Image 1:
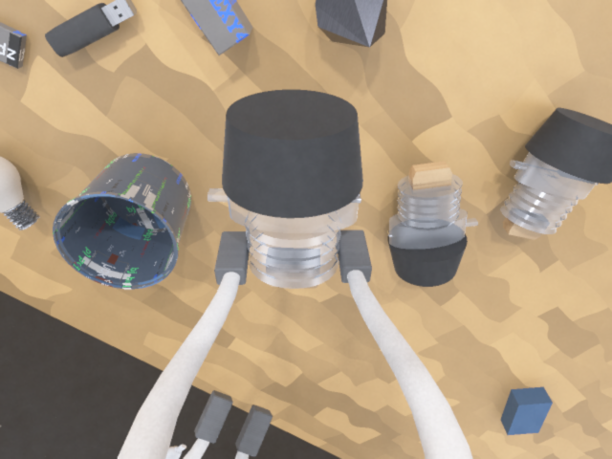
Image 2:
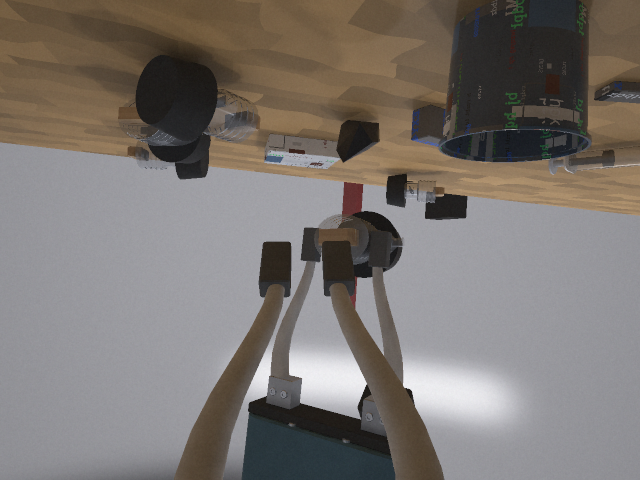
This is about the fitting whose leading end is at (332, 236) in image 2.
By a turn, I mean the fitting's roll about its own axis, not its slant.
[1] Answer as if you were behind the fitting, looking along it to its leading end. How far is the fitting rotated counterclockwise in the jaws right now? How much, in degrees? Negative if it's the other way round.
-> -4.3
